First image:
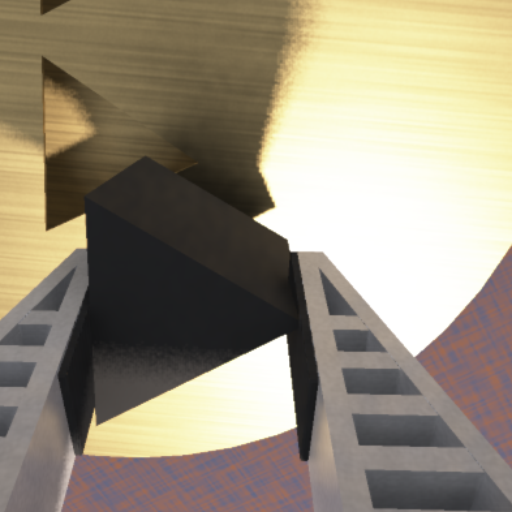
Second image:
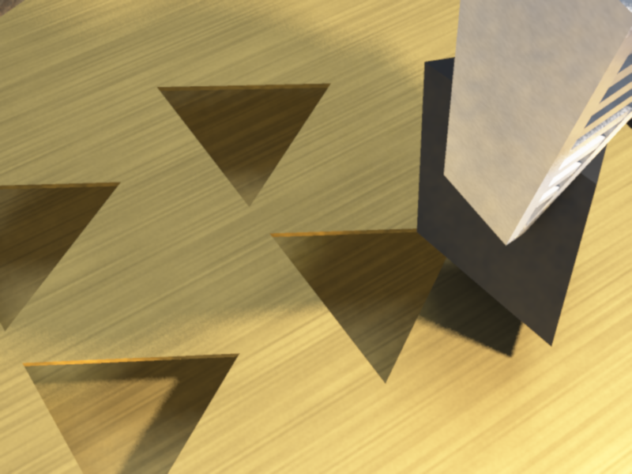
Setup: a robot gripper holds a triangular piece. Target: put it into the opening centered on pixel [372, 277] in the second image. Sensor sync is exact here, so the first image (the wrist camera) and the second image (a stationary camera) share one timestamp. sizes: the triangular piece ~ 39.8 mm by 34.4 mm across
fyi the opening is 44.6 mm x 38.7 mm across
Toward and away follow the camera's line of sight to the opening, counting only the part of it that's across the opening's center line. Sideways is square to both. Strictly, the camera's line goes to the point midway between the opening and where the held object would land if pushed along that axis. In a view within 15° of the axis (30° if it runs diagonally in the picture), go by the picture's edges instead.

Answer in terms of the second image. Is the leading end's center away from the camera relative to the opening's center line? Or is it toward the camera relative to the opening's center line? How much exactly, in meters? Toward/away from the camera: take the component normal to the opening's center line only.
Away, 0.011 m

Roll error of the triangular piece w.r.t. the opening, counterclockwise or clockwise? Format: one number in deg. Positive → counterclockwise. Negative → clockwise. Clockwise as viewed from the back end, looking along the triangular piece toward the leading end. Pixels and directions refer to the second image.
5

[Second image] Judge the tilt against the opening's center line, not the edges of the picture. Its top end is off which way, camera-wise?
Away from the camera.
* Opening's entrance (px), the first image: (95, 153)
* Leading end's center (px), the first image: (193, 237)
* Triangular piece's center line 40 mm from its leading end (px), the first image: (170, 297)
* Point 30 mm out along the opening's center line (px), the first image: (60, 189)
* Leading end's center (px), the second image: (518, 257)
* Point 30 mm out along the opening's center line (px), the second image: (387, 197)
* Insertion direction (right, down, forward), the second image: [-0.05, 0.56, 0.83]
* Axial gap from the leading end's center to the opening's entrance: 0.008 m
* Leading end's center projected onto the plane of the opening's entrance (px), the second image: (509, 277)
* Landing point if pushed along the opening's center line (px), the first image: (195, 225)

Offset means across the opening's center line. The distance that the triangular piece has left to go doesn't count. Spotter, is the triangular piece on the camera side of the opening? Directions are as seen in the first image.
No

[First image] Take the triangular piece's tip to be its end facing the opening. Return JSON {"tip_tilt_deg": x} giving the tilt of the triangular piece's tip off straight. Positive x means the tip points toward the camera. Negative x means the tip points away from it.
{"tip_tilt_deg": -5}

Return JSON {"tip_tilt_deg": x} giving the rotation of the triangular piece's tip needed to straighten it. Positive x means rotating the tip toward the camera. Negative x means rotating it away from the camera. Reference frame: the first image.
{"tip_tilt_deg": 5}

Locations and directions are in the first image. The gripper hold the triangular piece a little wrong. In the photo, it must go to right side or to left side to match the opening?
Left side

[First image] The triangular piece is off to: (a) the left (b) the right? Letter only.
b
